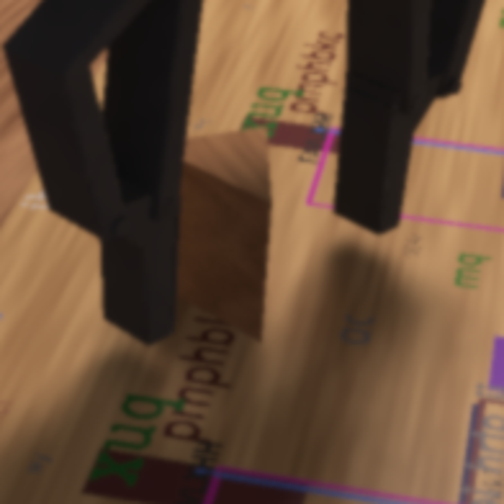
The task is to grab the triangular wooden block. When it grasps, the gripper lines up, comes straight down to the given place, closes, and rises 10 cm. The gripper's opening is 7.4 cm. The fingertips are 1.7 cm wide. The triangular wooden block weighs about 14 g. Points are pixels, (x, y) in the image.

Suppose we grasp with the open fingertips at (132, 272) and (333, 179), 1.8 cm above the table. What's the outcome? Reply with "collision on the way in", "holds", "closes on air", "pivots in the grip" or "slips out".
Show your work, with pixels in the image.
Way in: clear.
The fingers overlap it by 2.1 cm from their tips.
Width at the pads: 2.9 cm
Once gripped, the pads press on it head-on.
Weight: about 14 g
Center of mass: (224, 225), 0.4 cm horizontally from the middle of where it's gripped
The pads can hold that.
Answer: holds
